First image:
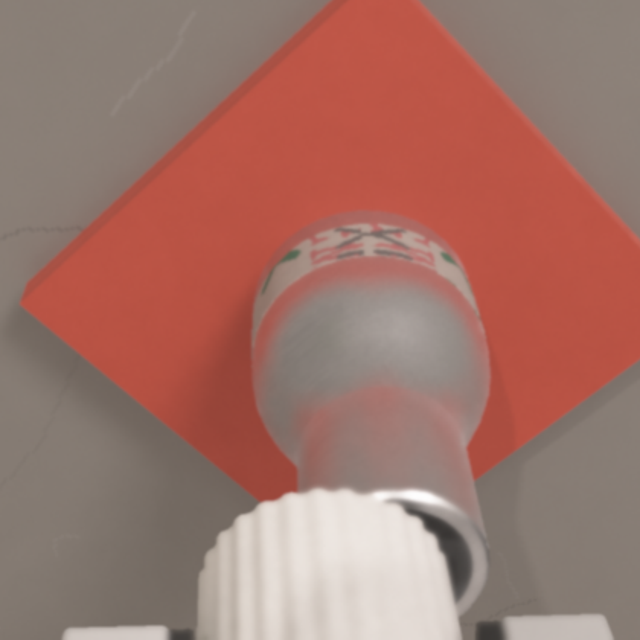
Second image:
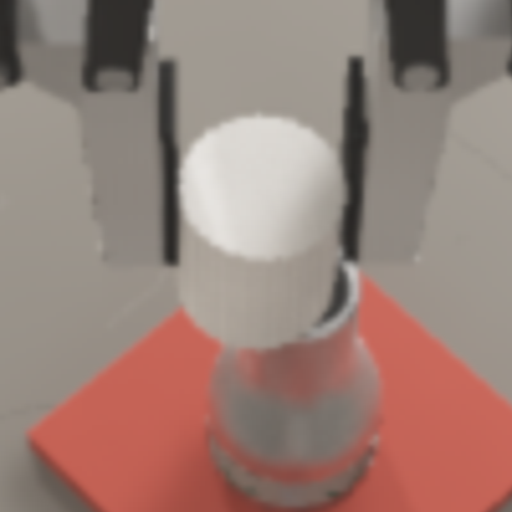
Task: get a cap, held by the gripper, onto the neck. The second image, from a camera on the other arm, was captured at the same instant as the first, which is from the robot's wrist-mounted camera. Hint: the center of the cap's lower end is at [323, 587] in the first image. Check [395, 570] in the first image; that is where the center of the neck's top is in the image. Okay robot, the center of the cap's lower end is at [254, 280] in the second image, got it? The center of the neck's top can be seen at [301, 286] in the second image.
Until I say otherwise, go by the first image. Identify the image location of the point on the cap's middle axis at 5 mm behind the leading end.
[326, 627]

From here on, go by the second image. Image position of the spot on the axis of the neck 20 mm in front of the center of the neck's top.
[305, 212]

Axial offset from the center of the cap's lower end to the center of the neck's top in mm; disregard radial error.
1.9 mm

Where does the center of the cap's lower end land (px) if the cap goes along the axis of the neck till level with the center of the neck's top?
[254, 287]

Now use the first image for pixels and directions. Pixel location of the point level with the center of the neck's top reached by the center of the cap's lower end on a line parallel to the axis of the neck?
[322, 572]

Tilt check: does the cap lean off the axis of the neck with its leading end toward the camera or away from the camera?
toward

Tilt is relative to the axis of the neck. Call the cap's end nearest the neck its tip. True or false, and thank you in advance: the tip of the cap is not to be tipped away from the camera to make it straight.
False

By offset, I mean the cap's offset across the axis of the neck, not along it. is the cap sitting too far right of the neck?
no

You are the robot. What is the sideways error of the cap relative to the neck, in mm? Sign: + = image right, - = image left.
-6.7 mm
